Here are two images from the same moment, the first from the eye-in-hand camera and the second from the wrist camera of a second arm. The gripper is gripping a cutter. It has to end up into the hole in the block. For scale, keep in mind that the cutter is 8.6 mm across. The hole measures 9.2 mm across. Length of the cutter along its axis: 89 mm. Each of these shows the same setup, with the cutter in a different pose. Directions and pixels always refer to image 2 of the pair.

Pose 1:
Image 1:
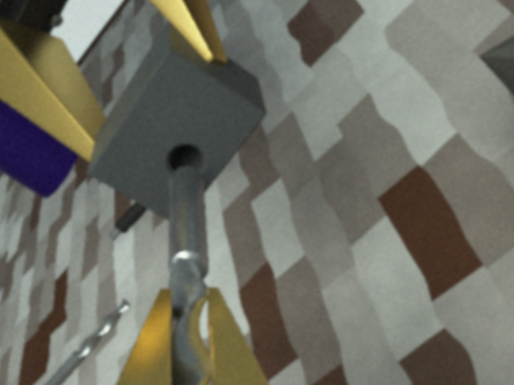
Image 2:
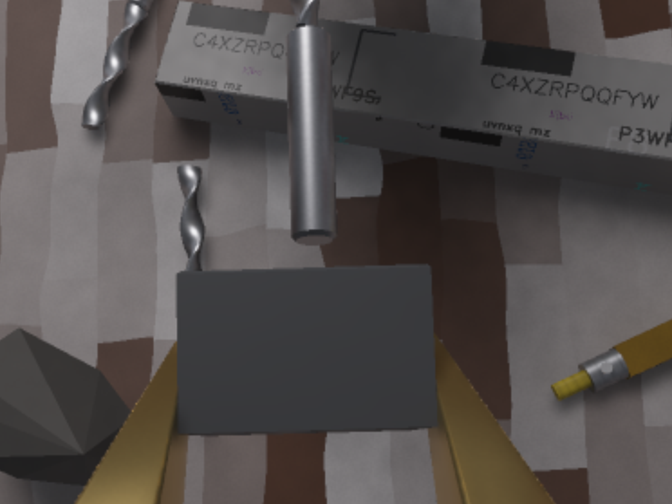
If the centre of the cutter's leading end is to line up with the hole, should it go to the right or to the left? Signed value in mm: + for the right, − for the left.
0
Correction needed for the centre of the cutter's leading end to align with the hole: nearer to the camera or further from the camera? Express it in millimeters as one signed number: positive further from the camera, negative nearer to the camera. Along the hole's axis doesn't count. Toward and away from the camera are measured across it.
0
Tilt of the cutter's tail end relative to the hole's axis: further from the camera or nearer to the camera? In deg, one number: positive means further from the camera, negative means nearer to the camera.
0
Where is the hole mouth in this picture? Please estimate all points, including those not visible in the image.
(315,292)
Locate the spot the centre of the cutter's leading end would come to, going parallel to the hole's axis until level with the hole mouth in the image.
(315,292)
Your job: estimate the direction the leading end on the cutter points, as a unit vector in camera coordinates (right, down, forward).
[0.03, 1.00, -0.09]

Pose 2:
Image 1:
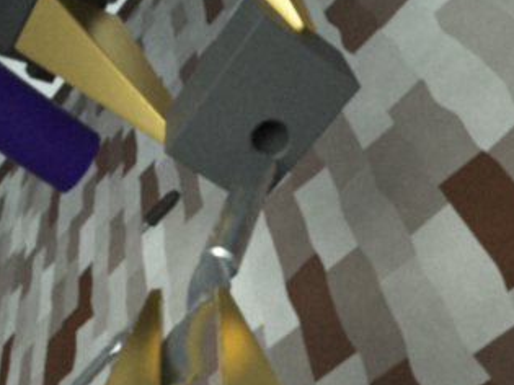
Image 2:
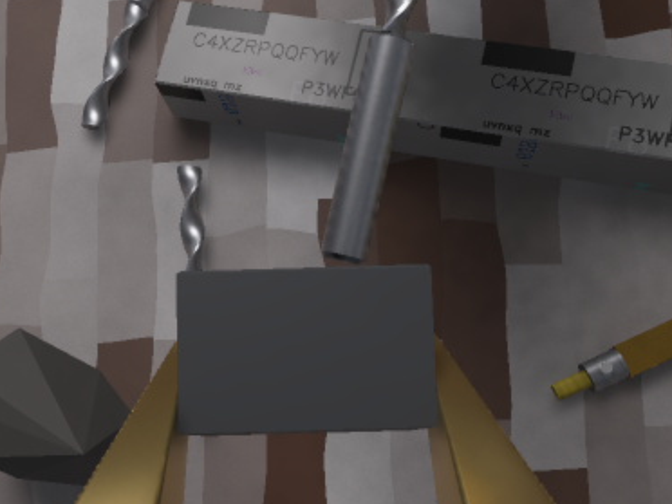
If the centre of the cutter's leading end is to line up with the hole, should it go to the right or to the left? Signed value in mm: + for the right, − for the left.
-5
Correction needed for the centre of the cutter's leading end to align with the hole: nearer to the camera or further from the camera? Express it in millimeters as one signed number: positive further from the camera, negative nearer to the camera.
0
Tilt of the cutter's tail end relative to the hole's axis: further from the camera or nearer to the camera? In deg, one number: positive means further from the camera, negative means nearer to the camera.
-11
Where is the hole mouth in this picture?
(315,292)
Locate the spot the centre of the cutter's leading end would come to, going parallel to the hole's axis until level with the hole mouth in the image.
(343,291)
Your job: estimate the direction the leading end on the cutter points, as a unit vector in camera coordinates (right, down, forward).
[-0.22, 0.97, 0.11]
